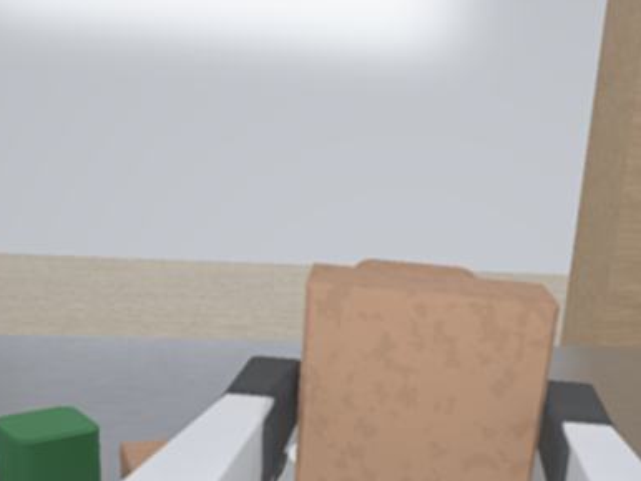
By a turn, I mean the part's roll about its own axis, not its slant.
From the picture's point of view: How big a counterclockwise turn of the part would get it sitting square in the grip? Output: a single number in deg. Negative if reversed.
+1
